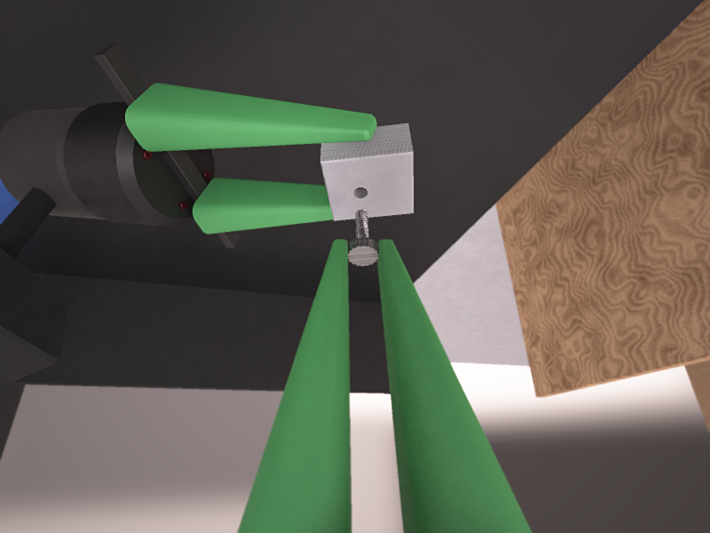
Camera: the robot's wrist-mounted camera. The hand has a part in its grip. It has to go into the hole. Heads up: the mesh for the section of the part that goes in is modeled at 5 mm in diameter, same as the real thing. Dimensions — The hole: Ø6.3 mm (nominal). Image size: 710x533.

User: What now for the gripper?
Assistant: It's lined up and straight, so push it straight in.
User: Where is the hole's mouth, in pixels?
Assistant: x=360, y=192
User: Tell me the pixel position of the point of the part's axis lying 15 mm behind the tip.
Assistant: x=362, y=240
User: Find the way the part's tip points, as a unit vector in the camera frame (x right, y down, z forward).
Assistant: [-0.02, -0.79, 0.62]
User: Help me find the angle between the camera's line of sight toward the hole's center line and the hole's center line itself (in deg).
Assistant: 42
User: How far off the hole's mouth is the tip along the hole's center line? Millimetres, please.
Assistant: 12 mm
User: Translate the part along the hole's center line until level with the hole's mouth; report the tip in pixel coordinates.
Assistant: x=360, y=192
